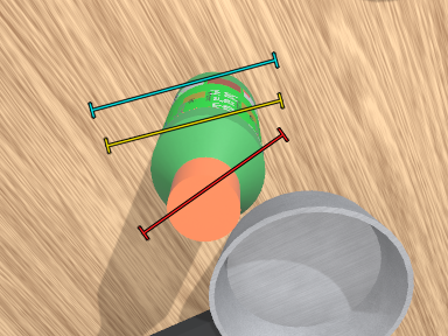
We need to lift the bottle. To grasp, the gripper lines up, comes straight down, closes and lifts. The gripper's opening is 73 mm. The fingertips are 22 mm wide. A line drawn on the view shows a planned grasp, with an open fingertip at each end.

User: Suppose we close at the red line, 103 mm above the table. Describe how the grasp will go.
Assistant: It's held firmly, and lifts cleanly.
